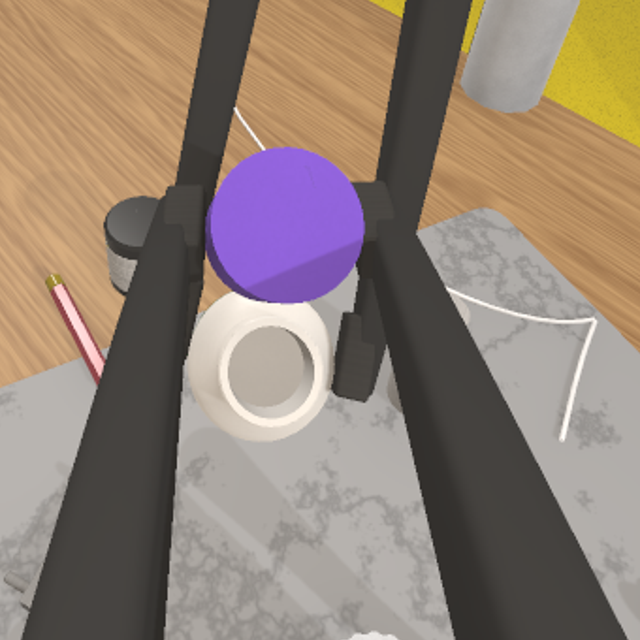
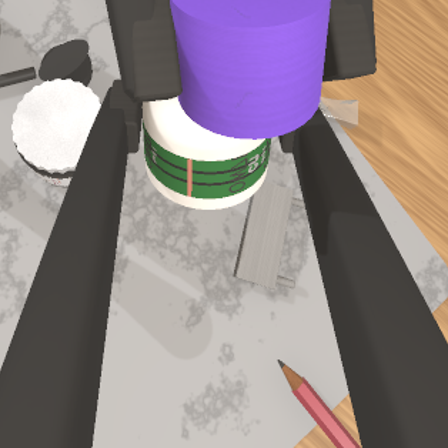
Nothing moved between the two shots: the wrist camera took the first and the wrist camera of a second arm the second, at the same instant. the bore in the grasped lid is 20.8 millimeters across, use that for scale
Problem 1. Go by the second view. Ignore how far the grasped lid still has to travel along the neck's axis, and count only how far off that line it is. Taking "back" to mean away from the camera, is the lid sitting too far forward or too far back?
too far forward
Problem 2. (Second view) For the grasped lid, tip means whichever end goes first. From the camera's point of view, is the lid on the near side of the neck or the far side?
The near side.
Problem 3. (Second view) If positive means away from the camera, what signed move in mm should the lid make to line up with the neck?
+24.0 mm
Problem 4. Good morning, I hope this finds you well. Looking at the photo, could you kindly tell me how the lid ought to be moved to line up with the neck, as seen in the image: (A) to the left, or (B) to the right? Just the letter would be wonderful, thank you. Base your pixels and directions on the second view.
A
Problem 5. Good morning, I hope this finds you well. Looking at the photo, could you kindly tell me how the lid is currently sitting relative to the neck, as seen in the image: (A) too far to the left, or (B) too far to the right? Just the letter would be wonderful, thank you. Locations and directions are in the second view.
B
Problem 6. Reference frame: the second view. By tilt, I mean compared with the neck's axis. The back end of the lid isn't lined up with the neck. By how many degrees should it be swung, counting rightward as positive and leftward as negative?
+3°
